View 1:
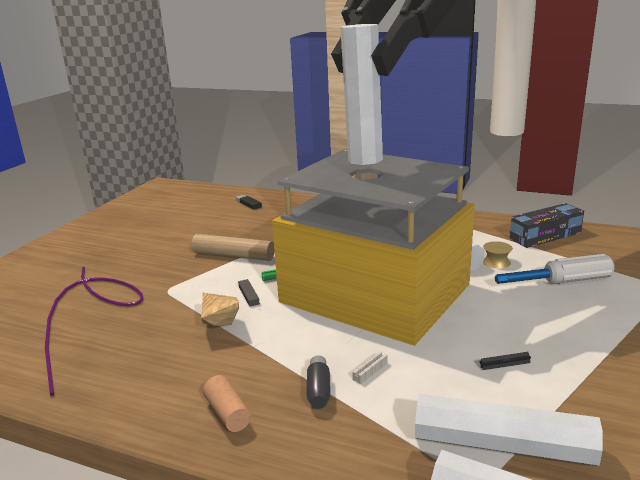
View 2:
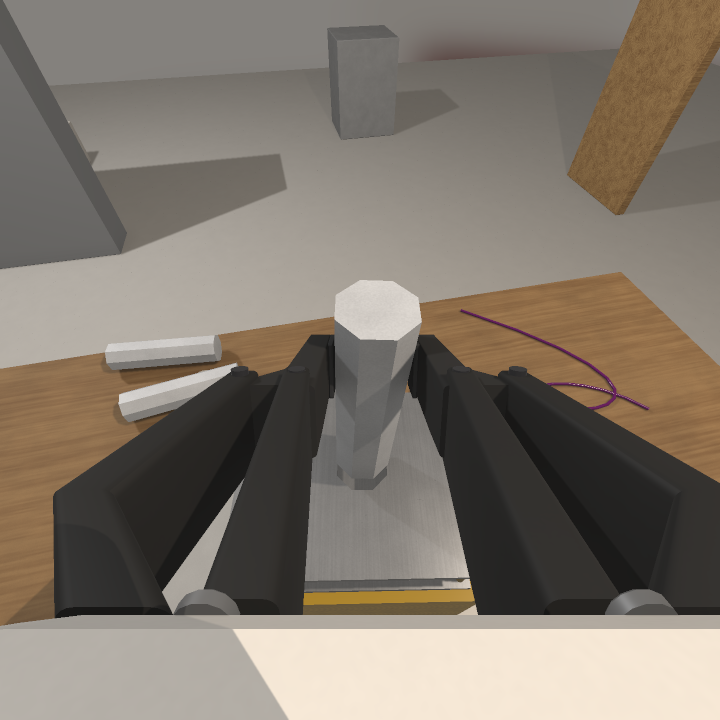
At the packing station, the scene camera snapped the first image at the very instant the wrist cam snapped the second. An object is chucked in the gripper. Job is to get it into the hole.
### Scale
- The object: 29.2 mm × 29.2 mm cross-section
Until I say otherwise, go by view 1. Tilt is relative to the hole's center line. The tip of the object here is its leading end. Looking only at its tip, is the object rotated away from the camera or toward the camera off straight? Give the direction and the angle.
Toward the camera, 1.5°

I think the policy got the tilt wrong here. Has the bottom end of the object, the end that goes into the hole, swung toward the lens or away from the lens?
toward

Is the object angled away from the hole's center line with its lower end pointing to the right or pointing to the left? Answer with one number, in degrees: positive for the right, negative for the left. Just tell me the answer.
1.9

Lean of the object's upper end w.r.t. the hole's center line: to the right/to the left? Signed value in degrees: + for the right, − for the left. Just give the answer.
-1.9
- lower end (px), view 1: (365, 160)
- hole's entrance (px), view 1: (366, 174)
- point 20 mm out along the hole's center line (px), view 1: (366, 152)
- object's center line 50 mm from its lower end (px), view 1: (362, 104)
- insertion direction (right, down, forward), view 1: [0.04, 0.91, 0.41]
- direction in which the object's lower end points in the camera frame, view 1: [0.07, 0.92, 0.38]
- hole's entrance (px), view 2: (361, 465)
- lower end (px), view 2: (362, 454)
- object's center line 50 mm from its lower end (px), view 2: (367, 408)
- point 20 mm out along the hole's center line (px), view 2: (362, 450)
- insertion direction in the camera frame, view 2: [0.00, 0.63, 0.78]
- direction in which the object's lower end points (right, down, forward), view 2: [-0.04, 0.63, 0.78]
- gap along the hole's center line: 13.5 mm
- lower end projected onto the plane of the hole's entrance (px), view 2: (362, 463)
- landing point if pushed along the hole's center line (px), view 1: (365, 174)

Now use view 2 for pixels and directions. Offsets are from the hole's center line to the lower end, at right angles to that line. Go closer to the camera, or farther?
Closer.
